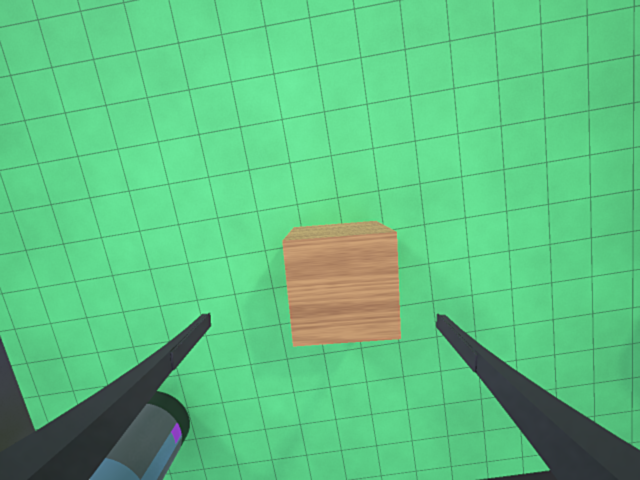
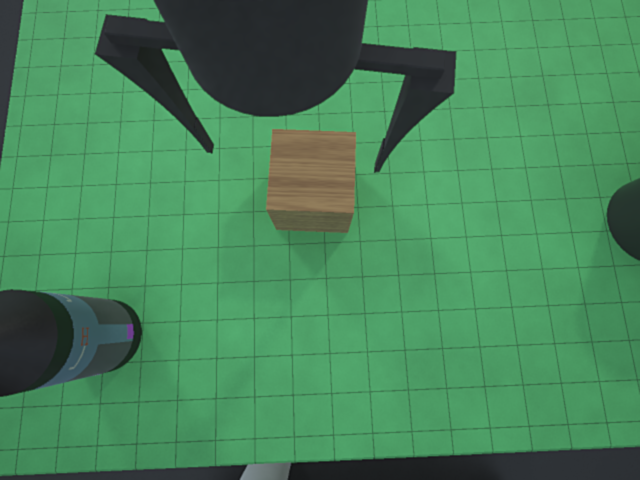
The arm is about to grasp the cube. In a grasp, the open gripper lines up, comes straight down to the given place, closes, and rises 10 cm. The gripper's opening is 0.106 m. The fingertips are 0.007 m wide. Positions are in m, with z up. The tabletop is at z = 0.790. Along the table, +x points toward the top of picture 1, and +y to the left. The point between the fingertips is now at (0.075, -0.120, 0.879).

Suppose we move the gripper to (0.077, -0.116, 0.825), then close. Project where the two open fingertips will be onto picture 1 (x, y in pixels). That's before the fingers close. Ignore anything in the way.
(236, 280) and (399, 281)

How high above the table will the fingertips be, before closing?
0.035 m

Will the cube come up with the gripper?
Yes

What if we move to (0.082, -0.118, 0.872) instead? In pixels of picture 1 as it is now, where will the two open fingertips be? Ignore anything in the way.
(213, 299) and (428, 300)

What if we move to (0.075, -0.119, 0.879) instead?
(209, 319) and (434, 320)

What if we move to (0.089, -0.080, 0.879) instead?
(124, 291) and (351, 291)

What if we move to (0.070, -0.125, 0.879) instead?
(222, 329) and (446, 330)
